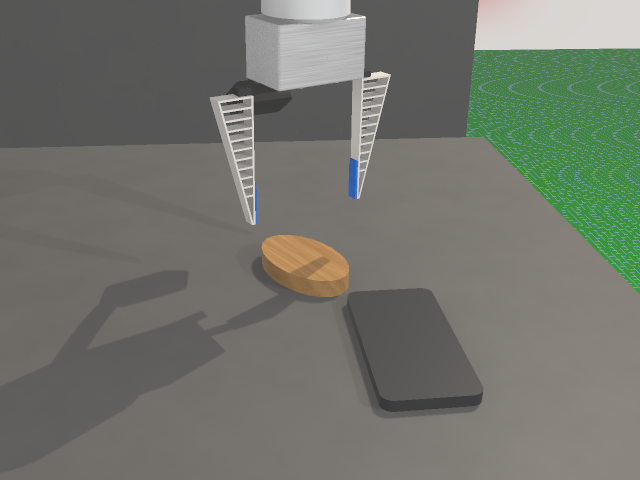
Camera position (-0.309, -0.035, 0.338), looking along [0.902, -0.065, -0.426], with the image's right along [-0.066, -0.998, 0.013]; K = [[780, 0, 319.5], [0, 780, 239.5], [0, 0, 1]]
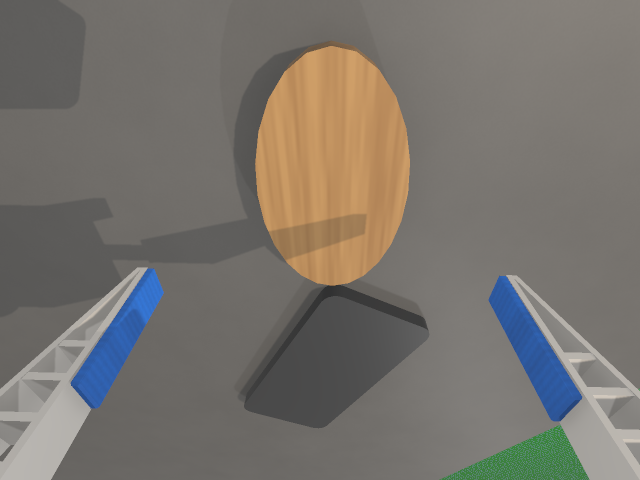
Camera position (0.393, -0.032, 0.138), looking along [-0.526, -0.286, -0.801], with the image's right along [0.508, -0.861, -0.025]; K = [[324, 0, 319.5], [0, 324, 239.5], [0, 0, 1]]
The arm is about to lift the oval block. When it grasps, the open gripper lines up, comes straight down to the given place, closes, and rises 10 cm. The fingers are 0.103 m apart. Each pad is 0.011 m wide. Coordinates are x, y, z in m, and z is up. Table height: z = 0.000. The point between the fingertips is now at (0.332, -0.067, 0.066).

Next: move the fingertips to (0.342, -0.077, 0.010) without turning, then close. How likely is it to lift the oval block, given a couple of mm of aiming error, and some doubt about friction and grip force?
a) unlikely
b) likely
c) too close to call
b
